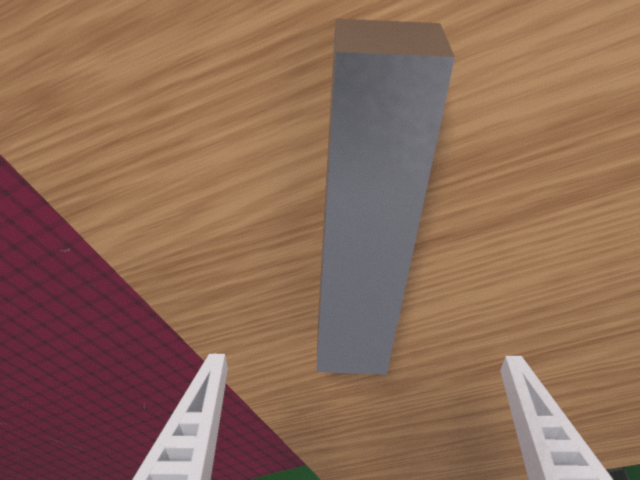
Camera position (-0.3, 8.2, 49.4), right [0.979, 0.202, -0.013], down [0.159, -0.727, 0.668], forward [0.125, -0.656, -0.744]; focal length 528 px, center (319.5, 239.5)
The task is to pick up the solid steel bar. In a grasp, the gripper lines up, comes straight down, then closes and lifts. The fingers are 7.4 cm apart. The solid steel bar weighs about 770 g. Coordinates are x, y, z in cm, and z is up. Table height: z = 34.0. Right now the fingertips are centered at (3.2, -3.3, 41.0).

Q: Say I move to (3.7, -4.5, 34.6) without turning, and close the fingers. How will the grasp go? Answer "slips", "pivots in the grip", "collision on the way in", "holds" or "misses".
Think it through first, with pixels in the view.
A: Open fingertips: (263, 238) and (460, 239)
Their height above the table: 0.6 cm
Way in: clear.
The fingers overlap it by 1.8 cm from their tips.
Width at the pads: 3.0 cm
Once gripped, the pads press on it head-on.
Weight: about 770 g
Center of mass: (366, 232), 0.9 cm horizontally from the middle of where it's gripped
The pads can hold that.
Answer: holds
